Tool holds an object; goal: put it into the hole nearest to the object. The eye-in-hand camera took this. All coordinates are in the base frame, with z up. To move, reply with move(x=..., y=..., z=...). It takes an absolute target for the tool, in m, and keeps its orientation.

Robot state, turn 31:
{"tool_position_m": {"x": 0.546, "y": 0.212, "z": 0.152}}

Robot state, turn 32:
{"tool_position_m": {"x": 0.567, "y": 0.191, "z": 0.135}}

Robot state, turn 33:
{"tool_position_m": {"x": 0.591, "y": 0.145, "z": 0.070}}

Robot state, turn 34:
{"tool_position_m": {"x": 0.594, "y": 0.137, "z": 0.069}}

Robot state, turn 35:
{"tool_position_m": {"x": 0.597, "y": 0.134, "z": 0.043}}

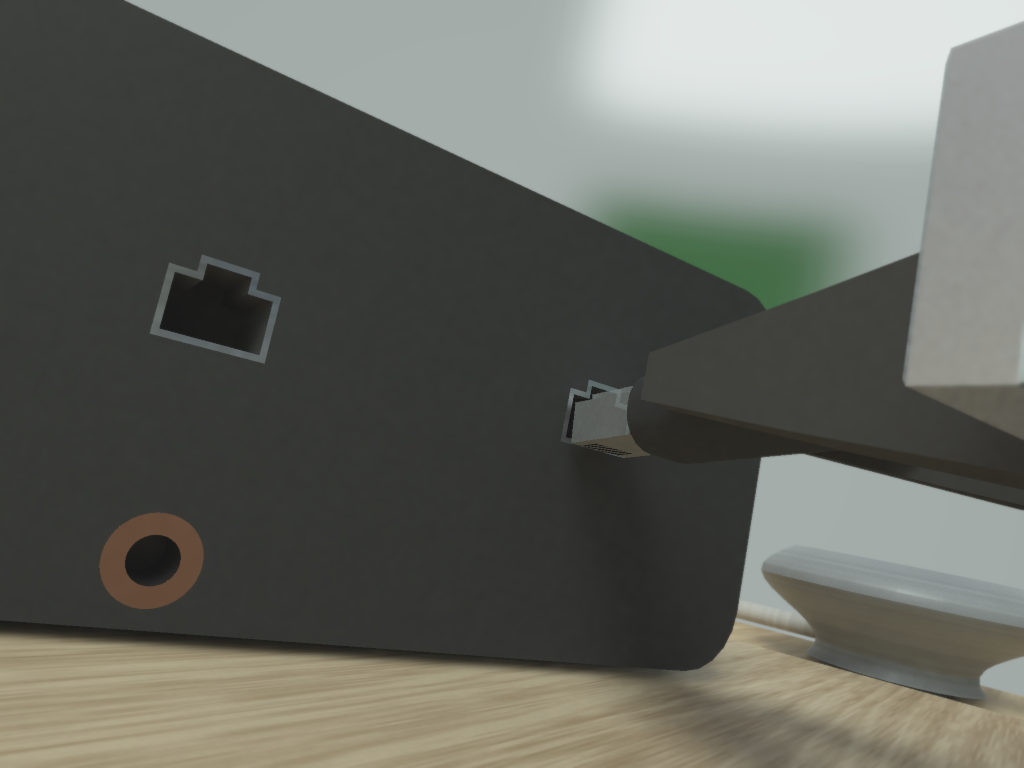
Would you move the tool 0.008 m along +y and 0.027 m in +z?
move(x=0.597, y=0.142, z=0.070)
